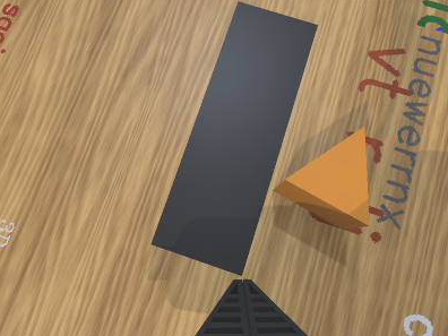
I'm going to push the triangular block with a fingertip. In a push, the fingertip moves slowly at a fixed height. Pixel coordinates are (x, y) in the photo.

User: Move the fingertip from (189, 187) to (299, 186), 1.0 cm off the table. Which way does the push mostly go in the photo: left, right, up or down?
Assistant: right

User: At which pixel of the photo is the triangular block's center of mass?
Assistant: (327, 182)

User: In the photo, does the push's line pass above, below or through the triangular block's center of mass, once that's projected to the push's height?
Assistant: Through it

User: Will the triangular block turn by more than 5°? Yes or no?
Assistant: No
